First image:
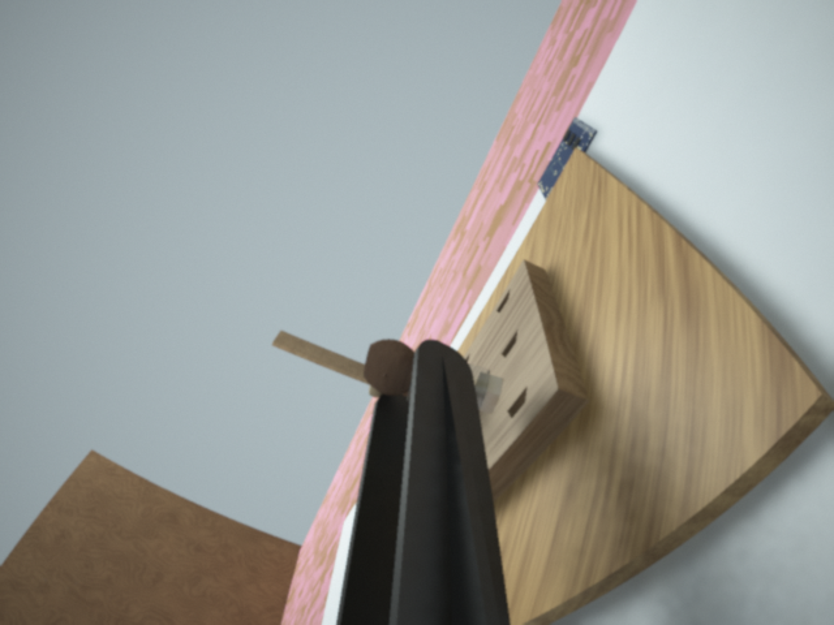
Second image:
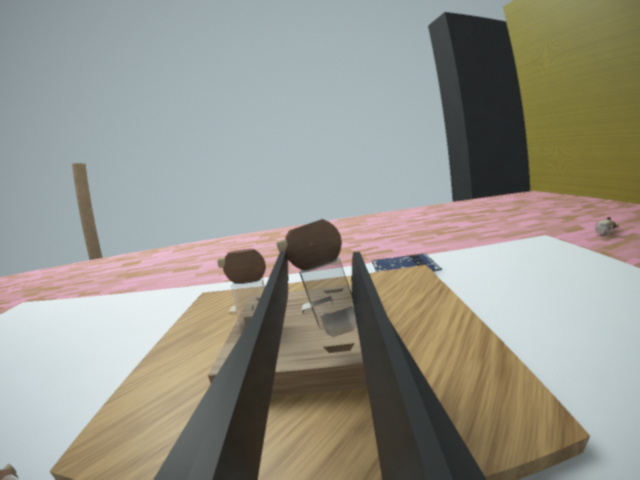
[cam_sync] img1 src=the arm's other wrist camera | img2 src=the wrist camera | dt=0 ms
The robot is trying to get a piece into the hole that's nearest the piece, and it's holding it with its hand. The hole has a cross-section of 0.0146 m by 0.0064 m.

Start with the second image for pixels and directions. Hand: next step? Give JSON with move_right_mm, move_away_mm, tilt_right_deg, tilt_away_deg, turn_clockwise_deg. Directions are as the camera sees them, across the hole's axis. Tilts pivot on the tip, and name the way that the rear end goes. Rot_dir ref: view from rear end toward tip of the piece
{"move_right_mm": -2.3, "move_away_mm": 4.3, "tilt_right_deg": 11, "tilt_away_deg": -7, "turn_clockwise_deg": 0}
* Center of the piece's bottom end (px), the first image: (496, 399)
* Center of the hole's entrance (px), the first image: (517, 404)
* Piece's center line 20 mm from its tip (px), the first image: (441, 383)
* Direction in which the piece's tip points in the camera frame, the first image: [0.96, 0.28, -0.07]
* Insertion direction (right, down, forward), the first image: [0.92, 0.38, 0.14]
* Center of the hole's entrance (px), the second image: (339, 348)
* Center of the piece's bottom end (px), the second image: (342, 331)
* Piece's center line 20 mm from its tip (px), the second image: (327, 287)
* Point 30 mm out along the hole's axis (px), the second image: (331, 284)
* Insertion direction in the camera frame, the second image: [0.13, 0.97, 0.20]
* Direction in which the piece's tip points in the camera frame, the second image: [0.32, 0.94, 0.07]
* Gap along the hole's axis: 10.3 mm
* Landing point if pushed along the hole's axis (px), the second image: (345, 352)
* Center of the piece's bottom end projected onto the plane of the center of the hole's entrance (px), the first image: (522, 408)
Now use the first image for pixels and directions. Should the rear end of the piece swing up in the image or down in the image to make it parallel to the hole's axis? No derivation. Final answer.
Up
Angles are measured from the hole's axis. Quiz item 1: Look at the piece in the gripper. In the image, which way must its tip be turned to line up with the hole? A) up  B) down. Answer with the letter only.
B
